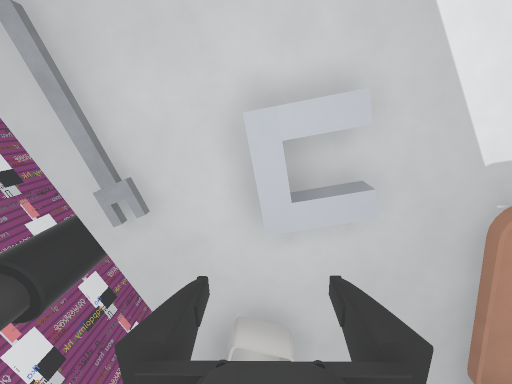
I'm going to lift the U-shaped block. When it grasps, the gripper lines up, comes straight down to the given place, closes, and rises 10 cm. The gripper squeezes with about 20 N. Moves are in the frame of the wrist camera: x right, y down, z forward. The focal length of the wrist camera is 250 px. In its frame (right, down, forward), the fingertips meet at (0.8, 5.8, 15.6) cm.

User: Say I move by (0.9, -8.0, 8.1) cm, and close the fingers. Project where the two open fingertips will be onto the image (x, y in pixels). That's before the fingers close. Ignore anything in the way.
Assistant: (234, 170) and (313, 168)

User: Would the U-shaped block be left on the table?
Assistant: No.
